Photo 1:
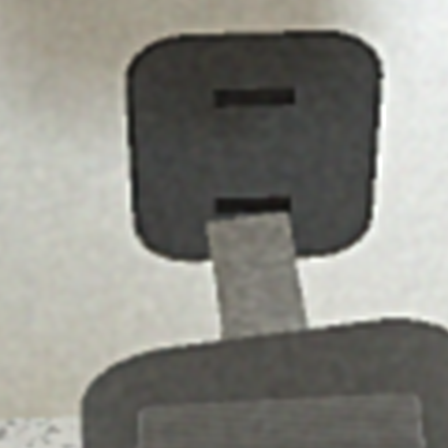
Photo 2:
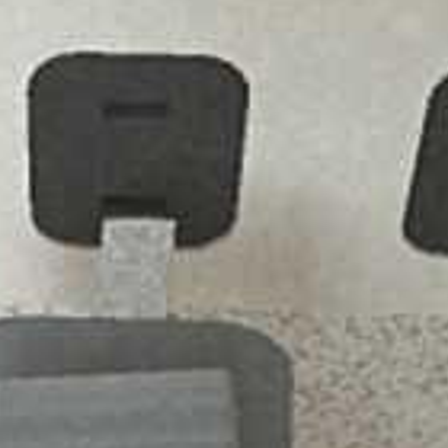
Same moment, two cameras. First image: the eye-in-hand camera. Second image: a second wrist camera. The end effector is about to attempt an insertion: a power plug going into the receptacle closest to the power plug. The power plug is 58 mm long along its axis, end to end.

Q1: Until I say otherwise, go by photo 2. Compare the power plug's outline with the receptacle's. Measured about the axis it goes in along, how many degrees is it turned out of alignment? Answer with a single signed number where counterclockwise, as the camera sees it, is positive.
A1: +4 degrees
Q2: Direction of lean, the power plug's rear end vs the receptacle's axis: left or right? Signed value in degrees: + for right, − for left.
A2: -4
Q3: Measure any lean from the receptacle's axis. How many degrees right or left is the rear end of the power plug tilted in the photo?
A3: 4° left.
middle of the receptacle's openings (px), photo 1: (253, 153)
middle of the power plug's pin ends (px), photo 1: (252, 276)
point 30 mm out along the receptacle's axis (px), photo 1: (275, 426)
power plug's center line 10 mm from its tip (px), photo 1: (268, 370)
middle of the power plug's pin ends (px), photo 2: (143, 270)
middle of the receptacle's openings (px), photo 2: (135, 157)
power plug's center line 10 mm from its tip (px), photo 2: (135, 351)
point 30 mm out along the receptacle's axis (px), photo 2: (132, 391)
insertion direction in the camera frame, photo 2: [0.04, -0.71, 0.70]
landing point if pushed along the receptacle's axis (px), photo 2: (144, 161)
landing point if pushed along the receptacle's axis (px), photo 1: (243, 149)
